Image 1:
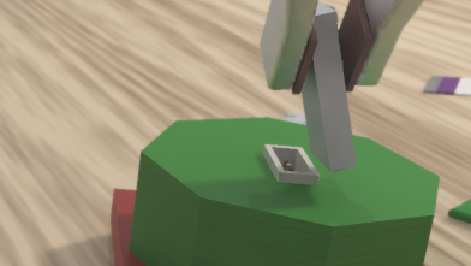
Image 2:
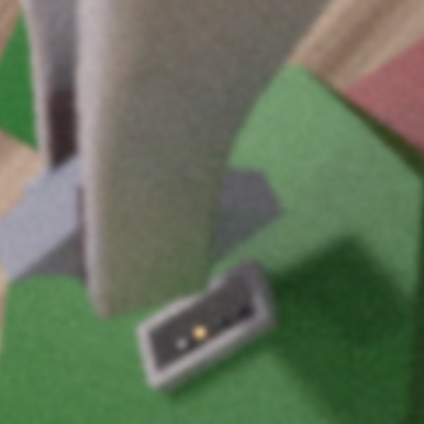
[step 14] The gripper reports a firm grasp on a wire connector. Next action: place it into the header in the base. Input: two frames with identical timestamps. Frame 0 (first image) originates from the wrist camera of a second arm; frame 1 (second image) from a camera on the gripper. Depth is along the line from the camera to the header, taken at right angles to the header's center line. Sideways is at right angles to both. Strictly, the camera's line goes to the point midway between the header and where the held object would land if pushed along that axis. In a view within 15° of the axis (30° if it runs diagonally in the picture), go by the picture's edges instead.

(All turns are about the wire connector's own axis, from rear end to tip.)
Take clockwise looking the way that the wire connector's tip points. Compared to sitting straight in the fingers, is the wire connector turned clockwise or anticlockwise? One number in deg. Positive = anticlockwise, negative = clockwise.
0
